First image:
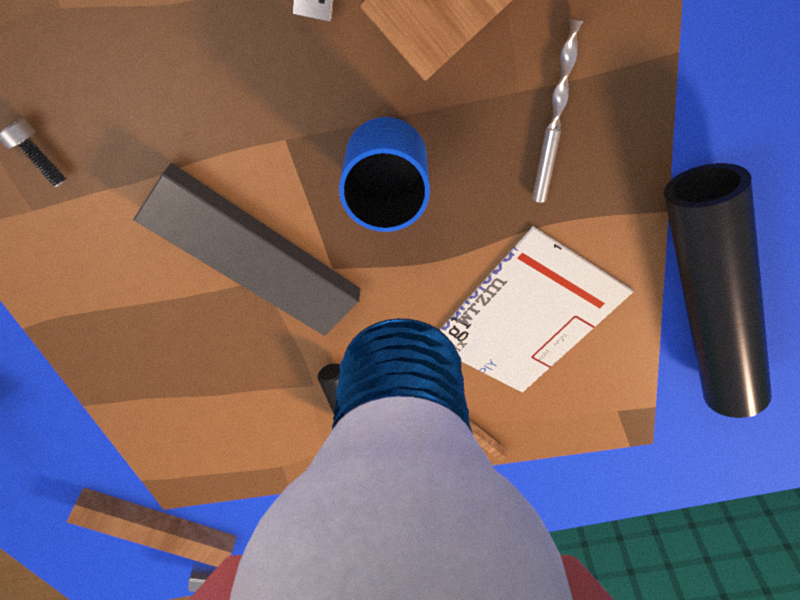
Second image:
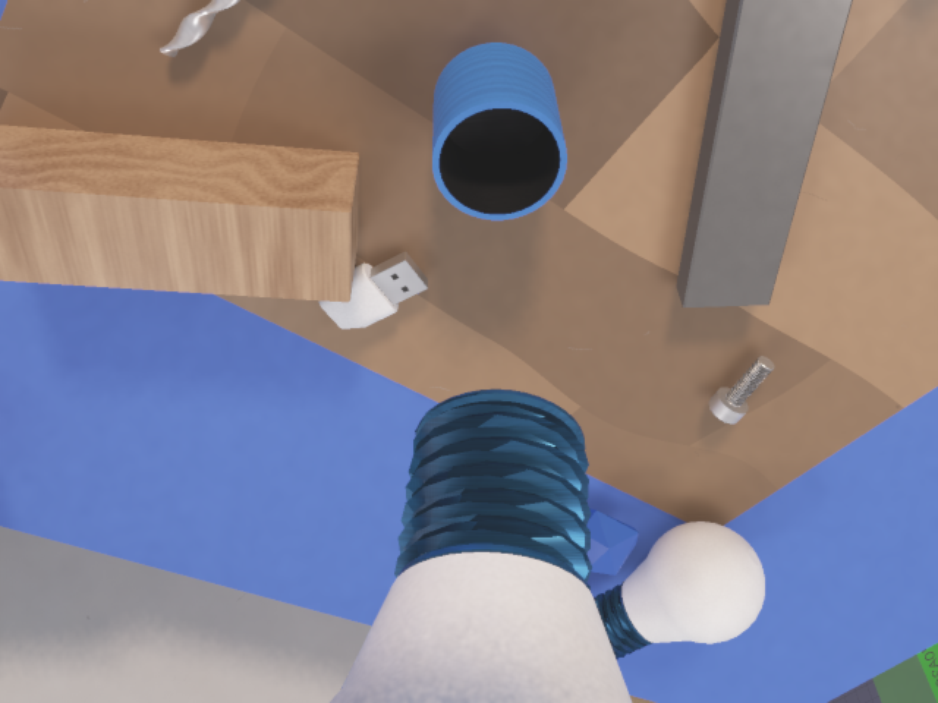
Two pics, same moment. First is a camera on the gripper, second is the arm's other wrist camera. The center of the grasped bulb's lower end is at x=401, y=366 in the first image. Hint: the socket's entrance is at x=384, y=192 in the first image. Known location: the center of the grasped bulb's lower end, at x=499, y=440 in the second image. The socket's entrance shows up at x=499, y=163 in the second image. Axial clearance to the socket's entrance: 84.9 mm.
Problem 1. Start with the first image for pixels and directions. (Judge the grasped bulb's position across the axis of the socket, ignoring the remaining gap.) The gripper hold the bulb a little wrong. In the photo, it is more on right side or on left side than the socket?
Right side

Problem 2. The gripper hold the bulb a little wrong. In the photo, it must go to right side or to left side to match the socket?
Left side

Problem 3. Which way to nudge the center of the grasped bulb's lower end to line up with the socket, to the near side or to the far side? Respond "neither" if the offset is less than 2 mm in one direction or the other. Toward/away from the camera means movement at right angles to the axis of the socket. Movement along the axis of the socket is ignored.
neither

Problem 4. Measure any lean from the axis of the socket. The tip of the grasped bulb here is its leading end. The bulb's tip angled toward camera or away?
away

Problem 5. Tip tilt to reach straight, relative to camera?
6.5° toward the camera.
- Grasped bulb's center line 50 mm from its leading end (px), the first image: x=401, y=581
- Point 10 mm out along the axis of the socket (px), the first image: x=383, y=205
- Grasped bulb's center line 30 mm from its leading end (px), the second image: x=490, y=634
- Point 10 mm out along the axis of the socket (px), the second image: x=501, y=188
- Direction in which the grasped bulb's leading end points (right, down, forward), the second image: [0.07, -0.73, 0.68]
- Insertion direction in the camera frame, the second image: [-0.02, -0.68, 0.73]
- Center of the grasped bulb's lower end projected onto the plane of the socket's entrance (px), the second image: x=482, y=148
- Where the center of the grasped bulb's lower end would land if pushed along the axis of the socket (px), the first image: x=401, y=191

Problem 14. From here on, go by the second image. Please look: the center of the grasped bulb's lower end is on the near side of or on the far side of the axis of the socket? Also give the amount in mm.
Near side, 4.2 mm

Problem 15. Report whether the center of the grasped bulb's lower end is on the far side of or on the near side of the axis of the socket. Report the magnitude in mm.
Near side, 4.2 mm

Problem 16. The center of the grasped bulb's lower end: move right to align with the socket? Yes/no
Yes

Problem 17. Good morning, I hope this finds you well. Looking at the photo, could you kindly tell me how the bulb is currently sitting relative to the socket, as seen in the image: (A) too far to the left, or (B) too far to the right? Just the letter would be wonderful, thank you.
A

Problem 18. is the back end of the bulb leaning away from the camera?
yes

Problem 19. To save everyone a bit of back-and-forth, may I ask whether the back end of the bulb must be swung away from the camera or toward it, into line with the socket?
Toward
